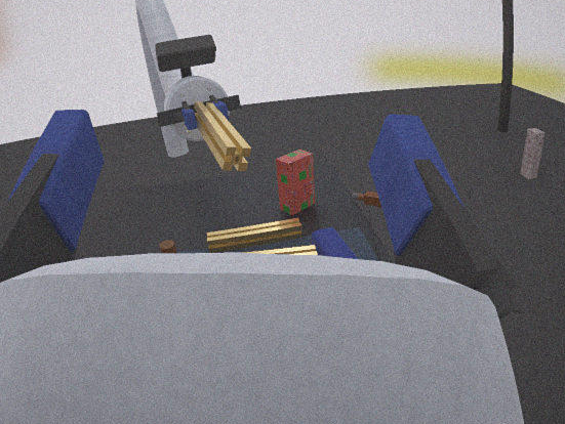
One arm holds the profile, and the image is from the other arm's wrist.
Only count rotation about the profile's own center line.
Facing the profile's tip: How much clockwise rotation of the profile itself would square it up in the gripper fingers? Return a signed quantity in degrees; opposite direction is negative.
-18.9
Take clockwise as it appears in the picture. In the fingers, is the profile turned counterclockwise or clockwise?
clockwise
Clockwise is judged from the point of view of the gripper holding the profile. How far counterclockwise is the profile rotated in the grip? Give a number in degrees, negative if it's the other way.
18.9
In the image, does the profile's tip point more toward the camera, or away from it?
toward
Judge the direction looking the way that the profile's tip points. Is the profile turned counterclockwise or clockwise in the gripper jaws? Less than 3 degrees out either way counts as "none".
counterclockwise
